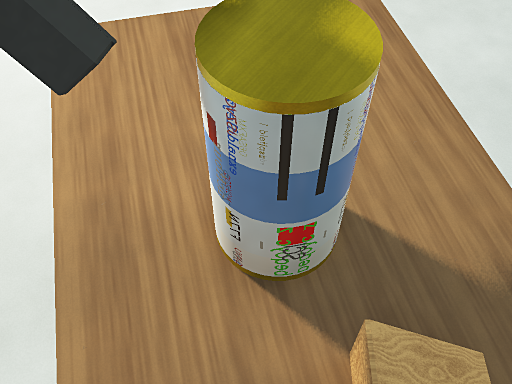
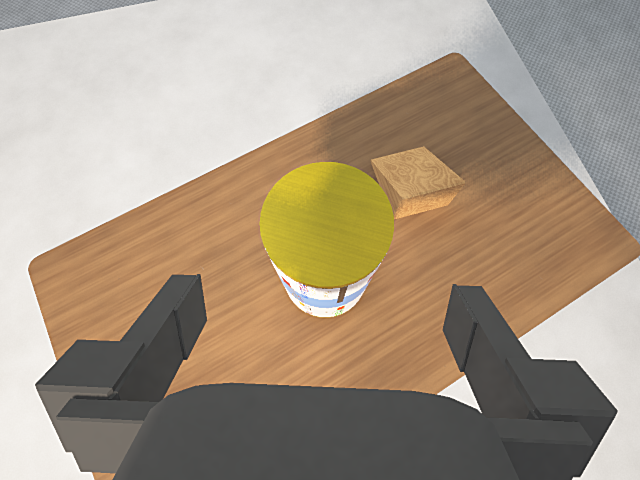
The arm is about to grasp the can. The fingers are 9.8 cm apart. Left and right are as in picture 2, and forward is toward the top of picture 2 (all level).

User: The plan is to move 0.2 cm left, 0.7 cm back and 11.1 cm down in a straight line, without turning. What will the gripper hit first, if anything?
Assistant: Nothing
